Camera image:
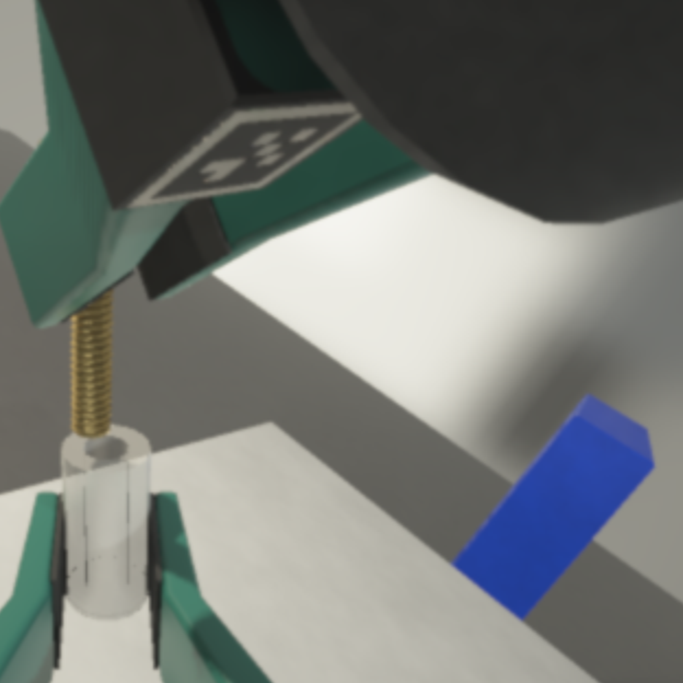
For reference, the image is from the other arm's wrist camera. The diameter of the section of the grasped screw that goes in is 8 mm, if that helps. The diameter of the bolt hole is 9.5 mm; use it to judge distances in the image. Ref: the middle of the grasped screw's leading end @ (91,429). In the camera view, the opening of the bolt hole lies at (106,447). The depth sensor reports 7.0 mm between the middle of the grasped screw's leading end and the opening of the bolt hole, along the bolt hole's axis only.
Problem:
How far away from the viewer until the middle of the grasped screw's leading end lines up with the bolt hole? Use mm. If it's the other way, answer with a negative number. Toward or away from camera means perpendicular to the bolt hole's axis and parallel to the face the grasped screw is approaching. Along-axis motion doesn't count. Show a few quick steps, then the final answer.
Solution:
Tip at (91,429), bolt hole at (106,447)
Gap along the axis ≈ 7.0 mm
Pushed straight in, it lands at (91,460)
Its miss has a component of 12.5 px toward the viewer
Scale that way ≈ 2.66 px/mm
Offset = 12.5 / 2.66 = 4.7 mm
=> 4.7

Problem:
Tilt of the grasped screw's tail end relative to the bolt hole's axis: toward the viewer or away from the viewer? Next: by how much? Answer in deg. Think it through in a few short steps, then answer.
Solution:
Tip at (91,429)
20 mm back along its center line: (92,335)
If it were straight, that would be at (89,336)
The difference has a component of 0.5 px away from the viewer
At about 2.07 px/mm, that's 0.5 / 2.07 = 0.2 mm
Its tail end leans asin(0.2 / 20) = 1° that way, so its tip points toward the viewer
=> 1 degree away

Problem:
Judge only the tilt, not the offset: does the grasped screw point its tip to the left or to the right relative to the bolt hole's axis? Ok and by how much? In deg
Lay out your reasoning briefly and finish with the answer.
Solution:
Tip at (91,429)
20 mm back along its center line: (92,335)
If it were straight, that would be at (89,336)
The difference has a component of 2.4 px to the right
At about 5.3 px/mm, that's 2.4 / 5.3 = 0.5 mm
Its tail end leans asin(0.5 / 20) = 1° that way, so its tip points to the left
=> 1 degree left

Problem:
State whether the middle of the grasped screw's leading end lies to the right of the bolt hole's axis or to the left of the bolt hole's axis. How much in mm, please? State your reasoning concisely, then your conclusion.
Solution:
Tip at (91,429), bolt hole at (106,447)
Gap along the axis ≈ 7.0 mm
Pushed straight in, it lands at (91,460)
Its miss has a component of 14.5 px to the left
Scale that way ≈ 4.9 px/mm
Offset = 14.5 / 4.9 = 3.0 mm
=> 3.0 mm left
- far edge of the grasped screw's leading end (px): (91,420)
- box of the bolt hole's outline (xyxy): [83, 435, 128, 460]
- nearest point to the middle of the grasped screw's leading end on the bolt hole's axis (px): (105,417)
